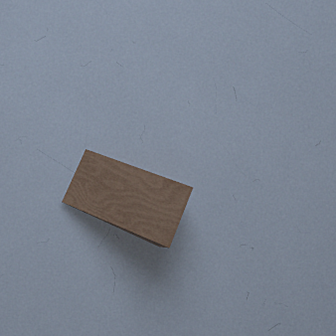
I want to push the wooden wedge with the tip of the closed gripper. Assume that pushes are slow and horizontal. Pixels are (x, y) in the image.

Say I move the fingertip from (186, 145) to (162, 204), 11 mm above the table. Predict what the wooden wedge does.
It slides, and turns clockwise by about 20° (seen from above).
